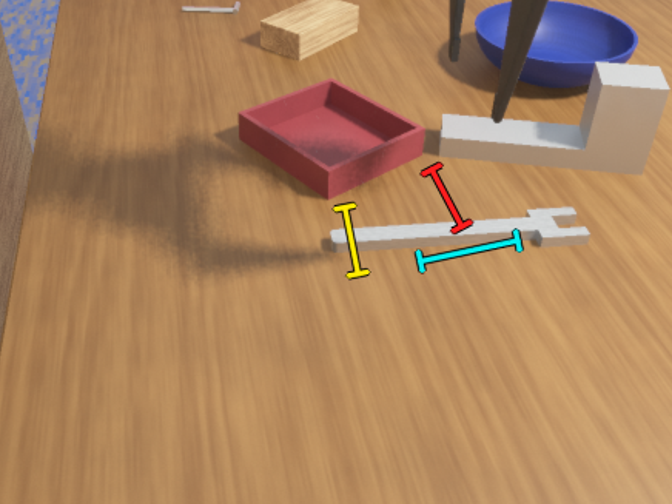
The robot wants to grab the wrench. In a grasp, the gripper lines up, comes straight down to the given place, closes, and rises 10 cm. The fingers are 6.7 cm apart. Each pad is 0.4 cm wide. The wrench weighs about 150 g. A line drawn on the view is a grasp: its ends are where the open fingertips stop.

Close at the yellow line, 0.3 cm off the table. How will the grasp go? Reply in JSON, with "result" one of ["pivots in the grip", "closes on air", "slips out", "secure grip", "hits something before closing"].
{"result": "secure grip"}
